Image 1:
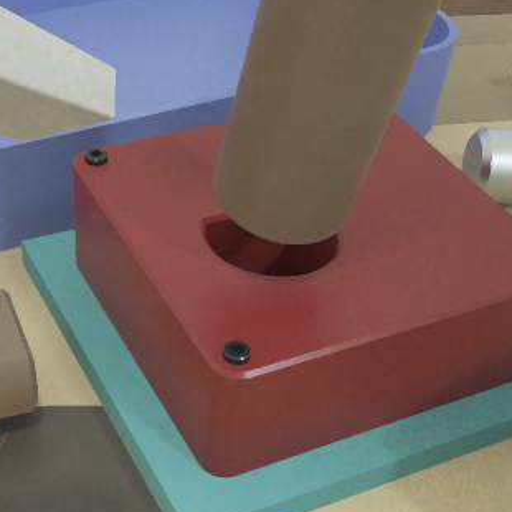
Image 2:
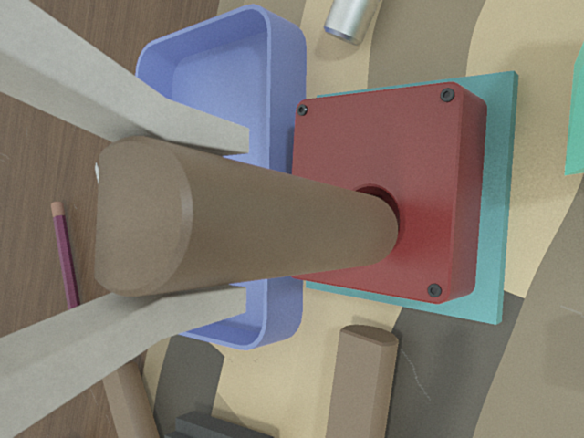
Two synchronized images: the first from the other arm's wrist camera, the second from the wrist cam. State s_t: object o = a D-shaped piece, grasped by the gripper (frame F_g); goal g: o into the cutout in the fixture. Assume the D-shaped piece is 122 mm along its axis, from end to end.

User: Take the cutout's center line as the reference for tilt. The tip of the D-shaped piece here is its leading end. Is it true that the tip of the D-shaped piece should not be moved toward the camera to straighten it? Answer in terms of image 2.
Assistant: No
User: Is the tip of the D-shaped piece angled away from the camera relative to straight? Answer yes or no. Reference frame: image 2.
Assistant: yes
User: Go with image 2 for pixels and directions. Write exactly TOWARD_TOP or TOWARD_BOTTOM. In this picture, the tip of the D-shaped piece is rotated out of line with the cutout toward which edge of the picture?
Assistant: TOWARD_BOTTOM
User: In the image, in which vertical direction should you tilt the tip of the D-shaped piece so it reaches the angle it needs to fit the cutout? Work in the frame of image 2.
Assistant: Up
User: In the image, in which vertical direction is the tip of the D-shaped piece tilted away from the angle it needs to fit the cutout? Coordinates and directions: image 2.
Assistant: Down
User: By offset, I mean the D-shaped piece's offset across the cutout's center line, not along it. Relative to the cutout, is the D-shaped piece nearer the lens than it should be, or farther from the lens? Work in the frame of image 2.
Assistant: Nearer
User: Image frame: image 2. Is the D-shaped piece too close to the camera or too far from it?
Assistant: Too close
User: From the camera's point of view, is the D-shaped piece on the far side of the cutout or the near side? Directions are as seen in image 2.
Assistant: The near side
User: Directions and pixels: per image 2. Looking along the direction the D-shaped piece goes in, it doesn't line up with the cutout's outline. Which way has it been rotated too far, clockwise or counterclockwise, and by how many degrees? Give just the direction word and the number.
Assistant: counterclockwise 3
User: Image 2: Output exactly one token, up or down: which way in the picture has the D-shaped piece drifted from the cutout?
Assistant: down
